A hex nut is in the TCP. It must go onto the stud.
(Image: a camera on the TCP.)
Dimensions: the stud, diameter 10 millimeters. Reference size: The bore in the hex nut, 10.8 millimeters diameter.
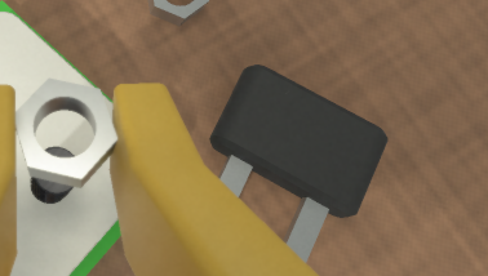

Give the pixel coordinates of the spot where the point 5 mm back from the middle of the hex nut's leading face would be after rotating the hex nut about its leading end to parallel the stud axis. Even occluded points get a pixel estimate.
[66, 135]

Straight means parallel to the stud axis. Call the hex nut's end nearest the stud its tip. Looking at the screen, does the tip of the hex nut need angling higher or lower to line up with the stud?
Higher

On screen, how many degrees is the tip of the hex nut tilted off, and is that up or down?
6.7°, down

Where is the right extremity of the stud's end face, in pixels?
[79, 170]

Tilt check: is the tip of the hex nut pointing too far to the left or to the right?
right

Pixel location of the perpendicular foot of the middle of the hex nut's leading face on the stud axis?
[62, 158]

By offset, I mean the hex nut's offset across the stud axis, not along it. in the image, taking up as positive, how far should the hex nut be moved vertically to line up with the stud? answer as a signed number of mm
-3 mm

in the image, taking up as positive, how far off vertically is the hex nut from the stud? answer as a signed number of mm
+3 mm

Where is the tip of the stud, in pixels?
[56, 170]

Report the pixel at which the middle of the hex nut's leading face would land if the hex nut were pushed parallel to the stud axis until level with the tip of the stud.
[58, 153]

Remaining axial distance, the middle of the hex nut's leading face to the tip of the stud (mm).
Unclear when looking along the axis: about 14 to 32 mm. A look from the side would help.

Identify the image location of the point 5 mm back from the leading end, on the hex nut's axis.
[64, 132]
